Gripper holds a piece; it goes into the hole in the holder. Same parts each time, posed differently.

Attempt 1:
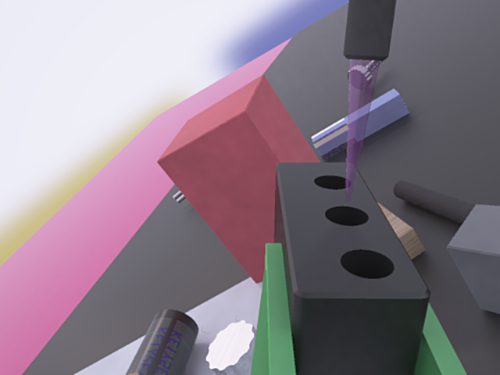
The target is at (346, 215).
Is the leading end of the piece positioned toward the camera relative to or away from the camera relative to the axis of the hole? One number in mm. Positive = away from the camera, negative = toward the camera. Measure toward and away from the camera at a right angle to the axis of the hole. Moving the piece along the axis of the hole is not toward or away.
2.2
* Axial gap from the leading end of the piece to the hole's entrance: 3.2 mm

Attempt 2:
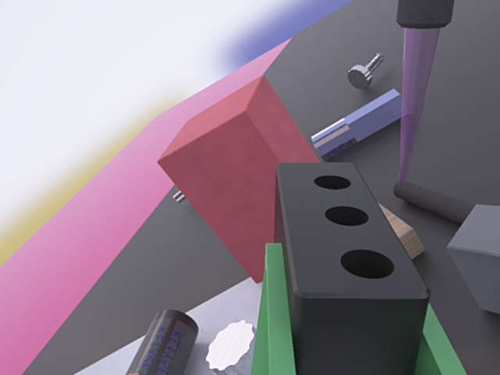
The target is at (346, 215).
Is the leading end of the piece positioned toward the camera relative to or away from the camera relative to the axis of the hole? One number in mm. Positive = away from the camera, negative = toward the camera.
-1.4
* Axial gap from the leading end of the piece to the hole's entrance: 11.3 mm
